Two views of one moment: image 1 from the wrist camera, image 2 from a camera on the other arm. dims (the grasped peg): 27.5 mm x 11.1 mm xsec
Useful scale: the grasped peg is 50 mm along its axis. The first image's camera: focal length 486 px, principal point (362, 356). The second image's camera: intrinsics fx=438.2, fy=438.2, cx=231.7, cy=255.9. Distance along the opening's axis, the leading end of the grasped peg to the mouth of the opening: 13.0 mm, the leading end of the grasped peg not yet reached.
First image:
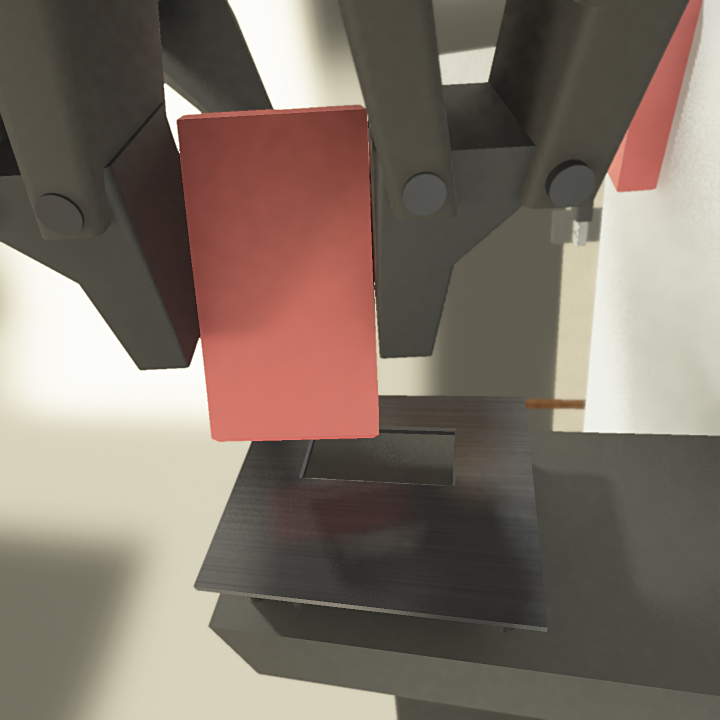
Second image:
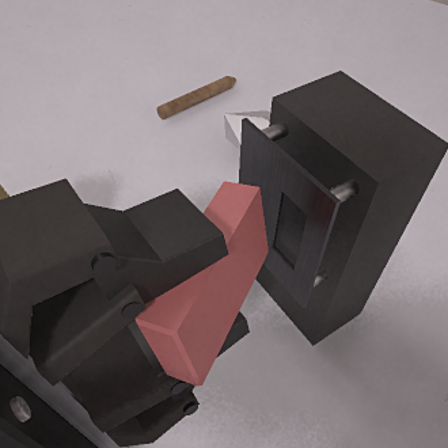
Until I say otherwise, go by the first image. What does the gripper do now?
Swing the grasped peg's tail end 13.5° left and 28.6° closer to the camera, pivoting on its leading end. Roll it 10.8° clockwise, as seen from its tail end. Move the grasped peg 12 mm right. Then guide it straight in.
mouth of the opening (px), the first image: (378, 452)
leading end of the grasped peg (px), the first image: (300, 429)
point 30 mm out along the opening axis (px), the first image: (351, 336)
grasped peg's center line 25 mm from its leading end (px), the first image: (289, 285)
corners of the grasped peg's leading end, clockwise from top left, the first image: (235, 422), (374, 419), (373, 437), (219, 441)
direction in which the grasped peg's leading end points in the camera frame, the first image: [0.04, 0.98, 0.20]
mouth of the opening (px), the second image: (287, 233)
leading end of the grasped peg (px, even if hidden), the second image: (248, 216)
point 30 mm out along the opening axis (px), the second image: (211, 274)
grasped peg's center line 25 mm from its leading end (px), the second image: (213, 278)
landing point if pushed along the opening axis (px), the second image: (281, 199)
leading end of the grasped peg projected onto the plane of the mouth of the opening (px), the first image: (317, 472)
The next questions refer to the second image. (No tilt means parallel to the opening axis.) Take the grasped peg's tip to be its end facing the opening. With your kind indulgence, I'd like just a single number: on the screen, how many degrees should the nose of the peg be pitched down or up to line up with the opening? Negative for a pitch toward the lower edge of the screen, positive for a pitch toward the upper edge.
-26.5°
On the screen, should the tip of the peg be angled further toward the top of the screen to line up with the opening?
No
